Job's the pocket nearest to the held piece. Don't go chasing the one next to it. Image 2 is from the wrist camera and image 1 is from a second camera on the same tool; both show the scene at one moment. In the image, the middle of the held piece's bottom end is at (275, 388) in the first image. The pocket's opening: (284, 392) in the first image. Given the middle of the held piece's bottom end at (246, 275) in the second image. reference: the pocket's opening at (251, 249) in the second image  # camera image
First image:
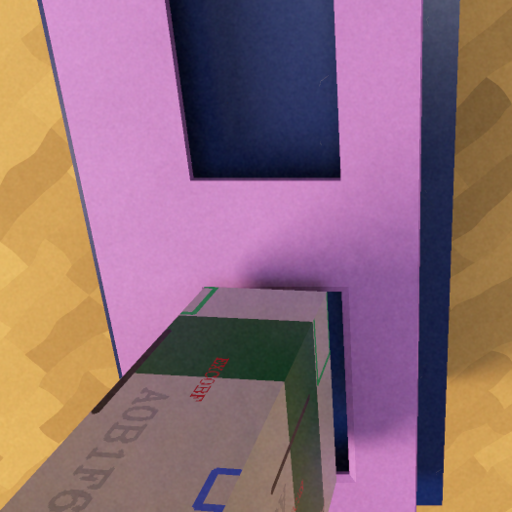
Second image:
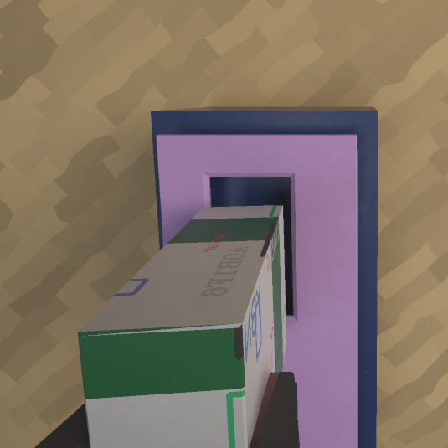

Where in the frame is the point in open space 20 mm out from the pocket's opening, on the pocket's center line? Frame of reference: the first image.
(270, 441)
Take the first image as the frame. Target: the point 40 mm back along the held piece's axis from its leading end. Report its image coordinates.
(217, 505)
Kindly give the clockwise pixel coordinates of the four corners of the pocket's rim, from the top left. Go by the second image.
(207, 177), (289, 177), (293, 317), (214, 317)
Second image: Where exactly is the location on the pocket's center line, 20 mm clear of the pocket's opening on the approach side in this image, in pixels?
(236, 269)
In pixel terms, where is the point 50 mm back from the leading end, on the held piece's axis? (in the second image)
(213, 357)
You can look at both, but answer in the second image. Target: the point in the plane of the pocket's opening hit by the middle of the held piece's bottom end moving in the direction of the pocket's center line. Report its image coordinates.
(252, 266)
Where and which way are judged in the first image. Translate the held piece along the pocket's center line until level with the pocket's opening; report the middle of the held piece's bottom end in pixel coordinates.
(281, 369)
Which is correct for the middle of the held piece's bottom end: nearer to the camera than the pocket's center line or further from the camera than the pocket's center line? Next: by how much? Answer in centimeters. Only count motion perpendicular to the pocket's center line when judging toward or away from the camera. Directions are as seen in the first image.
nearer, 0.7 cm
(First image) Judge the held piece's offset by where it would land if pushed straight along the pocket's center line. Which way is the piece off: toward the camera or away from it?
Toward the camera, 7 mm.
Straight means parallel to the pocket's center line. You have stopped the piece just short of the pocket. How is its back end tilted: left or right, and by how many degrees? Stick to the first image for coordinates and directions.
Left, 5°
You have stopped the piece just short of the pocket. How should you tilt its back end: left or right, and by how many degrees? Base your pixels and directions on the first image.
Right, 5°
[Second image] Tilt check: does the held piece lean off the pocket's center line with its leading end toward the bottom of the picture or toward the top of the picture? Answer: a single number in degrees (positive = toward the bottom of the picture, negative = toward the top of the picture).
-1
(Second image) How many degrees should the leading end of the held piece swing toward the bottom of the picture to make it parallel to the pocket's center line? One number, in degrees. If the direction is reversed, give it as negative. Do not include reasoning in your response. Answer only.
1
